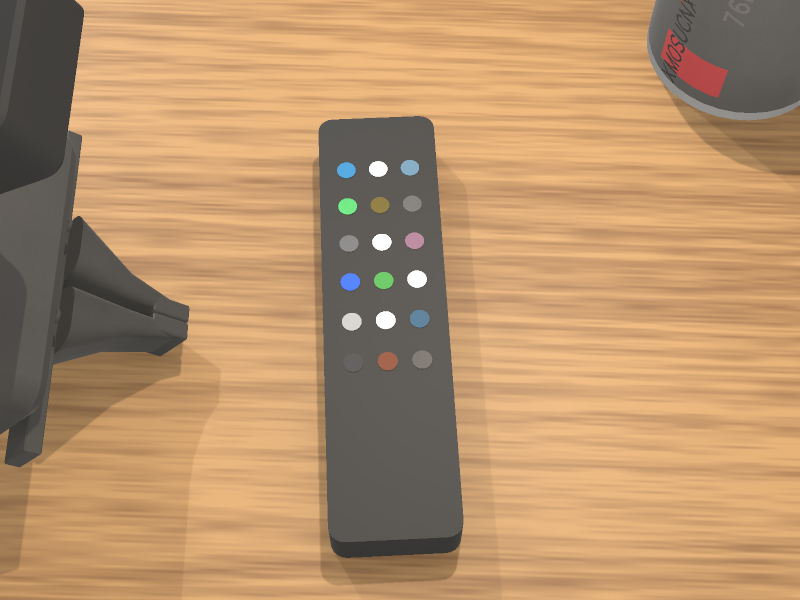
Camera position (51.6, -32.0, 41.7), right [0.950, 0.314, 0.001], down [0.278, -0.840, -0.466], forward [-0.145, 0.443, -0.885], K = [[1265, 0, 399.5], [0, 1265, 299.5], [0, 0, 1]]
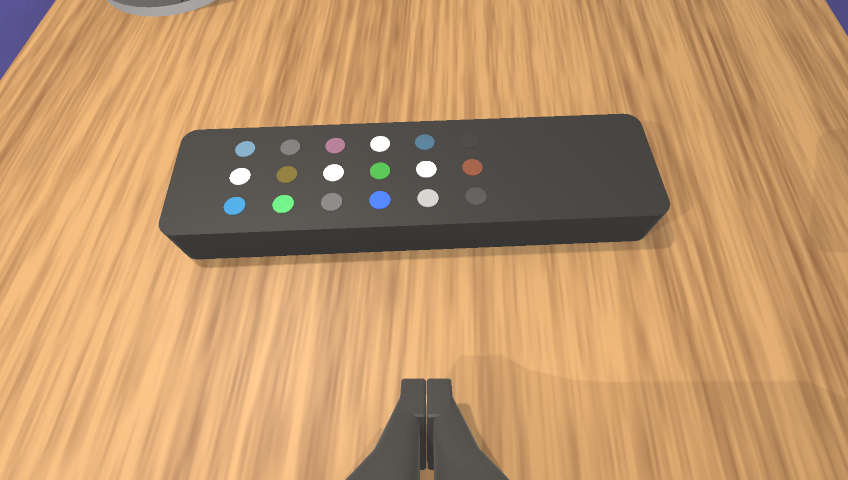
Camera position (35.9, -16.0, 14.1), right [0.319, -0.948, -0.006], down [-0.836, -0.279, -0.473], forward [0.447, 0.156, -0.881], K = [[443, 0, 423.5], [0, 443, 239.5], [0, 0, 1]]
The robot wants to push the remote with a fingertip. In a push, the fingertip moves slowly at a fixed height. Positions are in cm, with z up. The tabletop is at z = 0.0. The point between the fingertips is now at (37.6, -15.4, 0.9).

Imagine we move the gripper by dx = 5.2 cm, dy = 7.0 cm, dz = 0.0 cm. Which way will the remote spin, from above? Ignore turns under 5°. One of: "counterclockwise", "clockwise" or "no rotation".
clockwise

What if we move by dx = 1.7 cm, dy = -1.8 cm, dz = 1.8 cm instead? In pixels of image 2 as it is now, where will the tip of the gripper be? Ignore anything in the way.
(511, 351)

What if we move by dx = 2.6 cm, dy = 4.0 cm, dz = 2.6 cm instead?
(316, 242)

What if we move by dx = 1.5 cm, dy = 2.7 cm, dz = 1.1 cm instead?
(351, 313)
